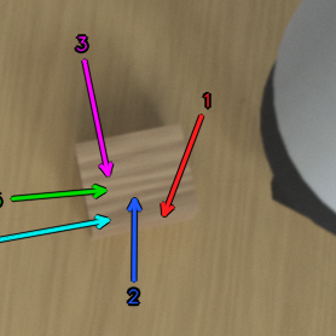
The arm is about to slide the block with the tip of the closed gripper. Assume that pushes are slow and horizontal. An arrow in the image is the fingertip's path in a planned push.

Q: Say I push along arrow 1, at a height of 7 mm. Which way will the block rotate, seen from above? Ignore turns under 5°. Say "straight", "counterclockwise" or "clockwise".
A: clockwise
